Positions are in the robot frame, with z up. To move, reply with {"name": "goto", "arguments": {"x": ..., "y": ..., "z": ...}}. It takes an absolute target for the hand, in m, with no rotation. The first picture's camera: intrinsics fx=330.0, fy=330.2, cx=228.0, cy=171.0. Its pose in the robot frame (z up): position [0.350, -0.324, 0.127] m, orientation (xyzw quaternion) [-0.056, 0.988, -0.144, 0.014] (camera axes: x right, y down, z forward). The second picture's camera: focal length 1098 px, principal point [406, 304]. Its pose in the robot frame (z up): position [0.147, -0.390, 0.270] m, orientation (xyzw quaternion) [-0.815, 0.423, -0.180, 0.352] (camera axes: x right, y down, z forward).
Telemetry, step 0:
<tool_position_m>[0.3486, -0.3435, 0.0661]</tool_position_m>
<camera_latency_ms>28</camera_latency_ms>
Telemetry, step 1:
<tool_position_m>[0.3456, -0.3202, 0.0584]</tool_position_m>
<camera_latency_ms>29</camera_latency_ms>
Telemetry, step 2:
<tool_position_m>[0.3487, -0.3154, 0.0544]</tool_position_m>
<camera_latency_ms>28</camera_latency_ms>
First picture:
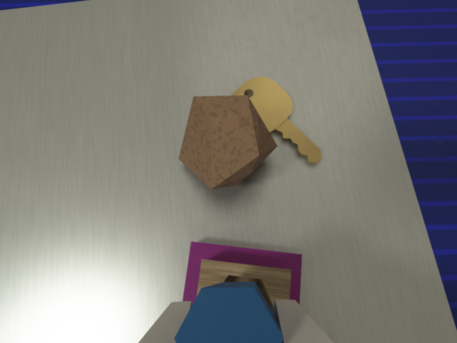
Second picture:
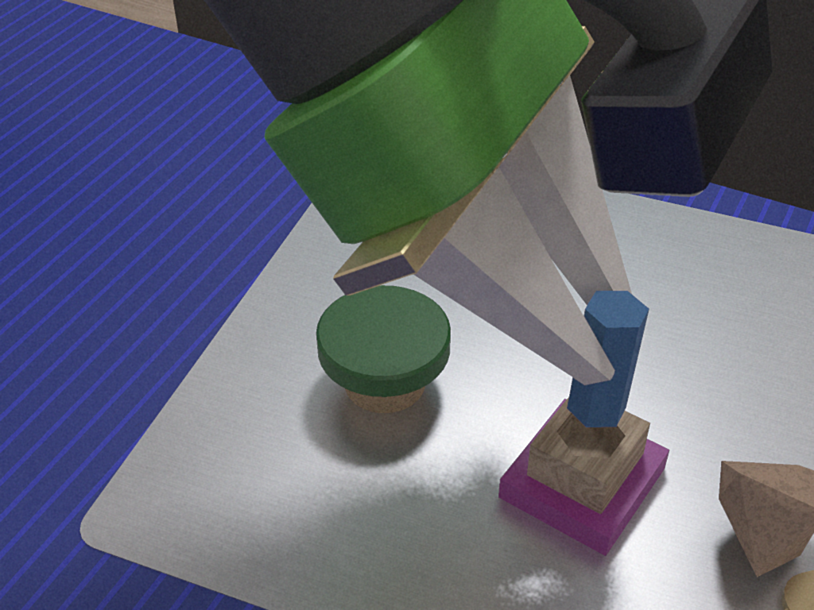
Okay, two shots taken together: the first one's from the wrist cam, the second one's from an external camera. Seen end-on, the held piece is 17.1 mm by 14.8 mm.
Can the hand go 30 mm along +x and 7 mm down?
{"name": "goto", "arguments": {"x": 0.3787, "y": -0.3154, "z": 0.0474}}
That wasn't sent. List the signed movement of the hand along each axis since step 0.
[0.0001, 0.0281, -0.0117]
